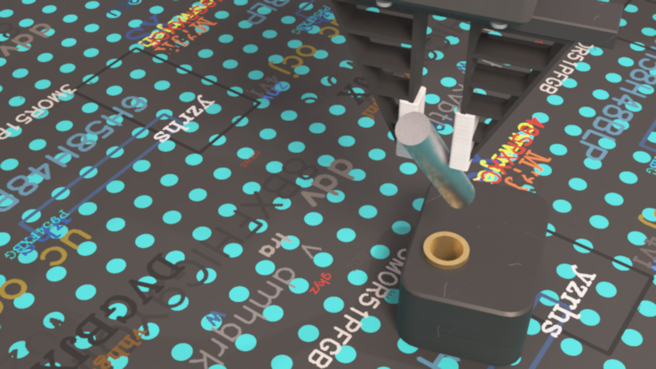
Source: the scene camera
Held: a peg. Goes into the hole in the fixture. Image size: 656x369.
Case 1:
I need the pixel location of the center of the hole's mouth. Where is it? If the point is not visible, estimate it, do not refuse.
(446, 248)
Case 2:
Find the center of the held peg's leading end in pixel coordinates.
(459, 194)
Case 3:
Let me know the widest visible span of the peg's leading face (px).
31
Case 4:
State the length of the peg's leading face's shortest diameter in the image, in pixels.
28
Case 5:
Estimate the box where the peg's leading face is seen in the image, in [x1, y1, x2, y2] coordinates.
[445, 179, 475, 208]
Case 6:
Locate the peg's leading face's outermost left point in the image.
(445, 193)
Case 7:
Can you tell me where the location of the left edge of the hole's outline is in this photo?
(429, 245)
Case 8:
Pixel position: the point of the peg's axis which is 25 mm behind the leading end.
(444, 172)
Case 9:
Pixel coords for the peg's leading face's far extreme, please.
(459, 179)
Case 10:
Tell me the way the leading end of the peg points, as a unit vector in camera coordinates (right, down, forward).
[0.36, 0.33, 0.87]
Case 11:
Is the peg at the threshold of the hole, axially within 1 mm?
No
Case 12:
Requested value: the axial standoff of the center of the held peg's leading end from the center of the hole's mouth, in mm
34.1
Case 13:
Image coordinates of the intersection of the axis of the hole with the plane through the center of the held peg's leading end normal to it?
(454, 188)
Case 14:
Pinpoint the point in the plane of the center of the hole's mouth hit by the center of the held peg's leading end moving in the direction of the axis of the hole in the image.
(451, 254)
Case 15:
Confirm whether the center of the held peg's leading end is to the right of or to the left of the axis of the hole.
Right
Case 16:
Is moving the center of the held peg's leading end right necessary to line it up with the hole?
No
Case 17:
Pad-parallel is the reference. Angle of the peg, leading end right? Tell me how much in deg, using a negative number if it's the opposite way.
+11
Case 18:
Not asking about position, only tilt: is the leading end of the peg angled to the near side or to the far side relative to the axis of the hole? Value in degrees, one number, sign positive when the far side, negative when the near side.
+30
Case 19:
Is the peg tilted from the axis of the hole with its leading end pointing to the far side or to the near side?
Far side
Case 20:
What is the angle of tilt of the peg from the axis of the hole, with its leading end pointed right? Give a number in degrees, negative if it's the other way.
+15
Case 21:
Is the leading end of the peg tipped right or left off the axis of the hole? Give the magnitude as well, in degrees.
15 deg right
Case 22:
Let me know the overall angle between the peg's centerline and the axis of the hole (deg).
33
